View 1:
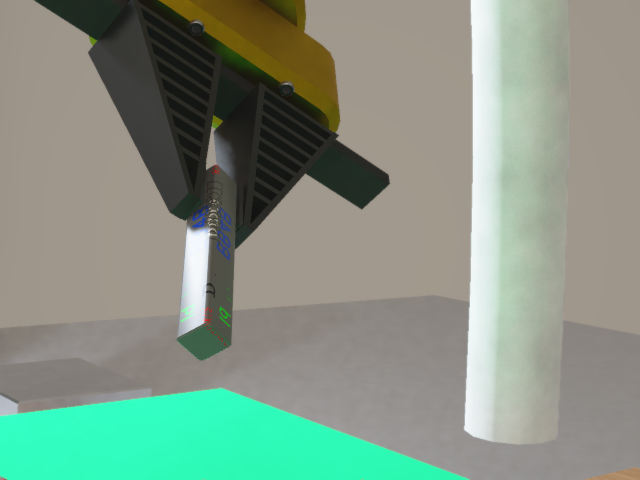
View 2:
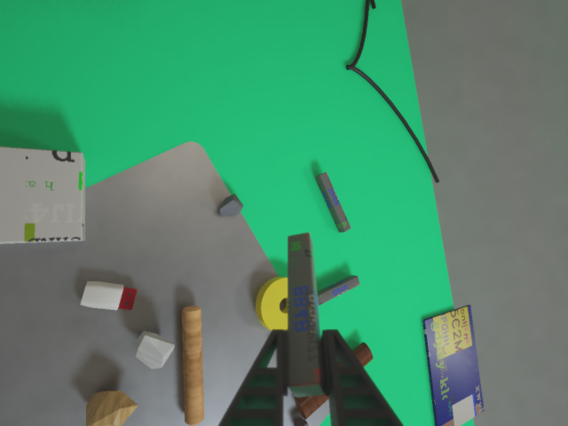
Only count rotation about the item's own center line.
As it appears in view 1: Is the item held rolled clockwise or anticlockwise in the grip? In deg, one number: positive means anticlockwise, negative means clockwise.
-15.2
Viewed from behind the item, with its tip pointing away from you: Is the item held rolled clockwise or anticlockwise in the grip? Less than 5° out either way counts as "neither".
anticlockwise
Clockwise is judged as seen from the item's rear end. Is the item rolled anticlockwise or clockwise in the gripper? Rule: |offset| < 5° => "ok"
anticlockwise
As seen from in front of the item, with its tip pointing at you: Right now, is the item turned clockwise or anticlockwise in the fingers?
clockwise
